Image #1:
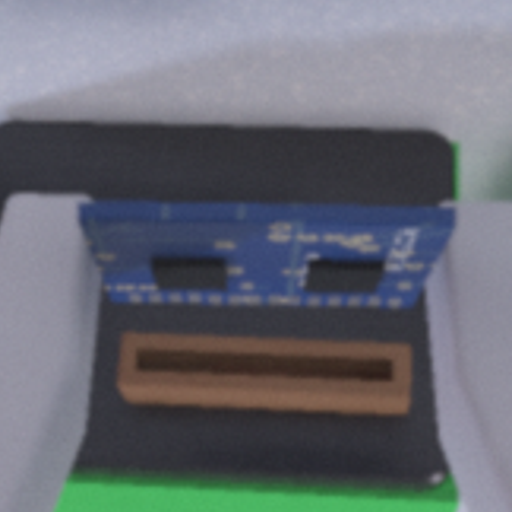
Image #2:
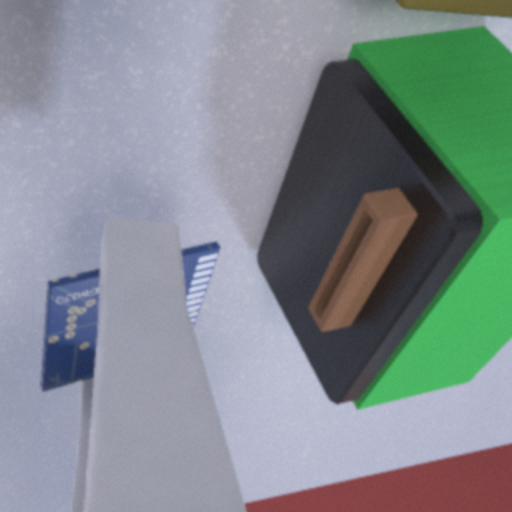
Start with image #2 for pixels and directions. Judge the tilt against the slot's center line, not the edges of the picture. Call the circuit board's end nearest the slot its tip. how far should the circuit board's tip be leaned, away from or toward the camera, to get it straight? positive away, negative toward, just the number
-7°
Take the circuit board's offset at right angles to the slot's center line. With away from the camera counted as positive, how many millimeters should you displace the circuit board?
2.3 mm
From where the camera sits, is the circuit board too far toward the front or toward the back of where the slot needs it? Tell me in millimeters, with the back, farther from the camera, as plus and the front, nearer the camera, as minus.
-2.3 mm
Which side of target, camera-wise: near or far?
Near.
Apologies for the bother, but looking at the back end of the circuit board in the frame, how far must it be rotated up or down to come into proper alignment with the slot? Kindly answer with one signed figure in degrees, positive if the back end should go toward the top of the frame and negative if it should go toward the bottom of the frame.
+3°
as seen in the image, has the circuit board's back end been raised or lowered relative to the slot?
it's been lowered.
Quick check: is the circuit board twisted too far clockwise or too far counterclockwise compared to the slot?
counterclockwise
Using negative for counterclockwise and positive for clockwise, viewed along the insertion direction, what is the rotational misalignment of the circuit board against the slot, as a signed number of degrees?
-2°
